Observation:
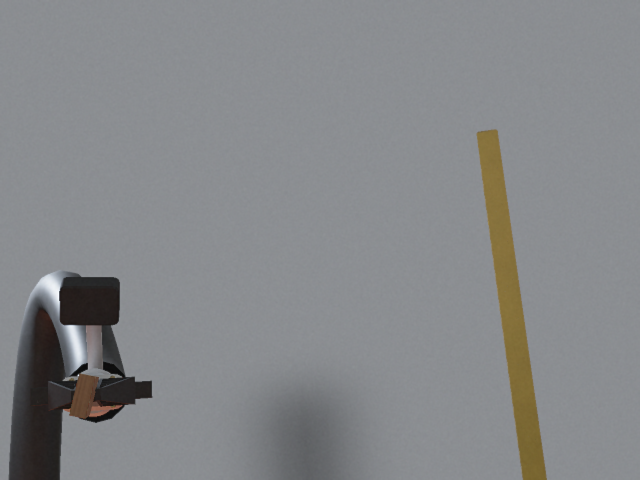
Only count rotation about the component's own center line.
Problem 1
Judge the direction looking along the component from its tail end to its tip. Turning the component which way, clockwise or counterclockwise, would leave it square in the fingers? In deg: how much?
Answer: 15 deg clockwise
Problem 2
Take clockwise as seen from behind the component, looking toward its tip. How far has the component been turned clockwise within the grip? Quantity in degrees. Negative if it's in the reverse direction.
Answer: -15
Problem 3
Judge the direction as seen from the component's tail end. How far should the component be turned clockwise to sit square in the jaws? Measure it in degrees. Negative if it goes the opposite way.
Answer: 15
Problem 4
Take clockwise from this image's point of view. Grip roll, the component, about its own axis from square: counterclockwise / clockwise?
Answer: clockwise
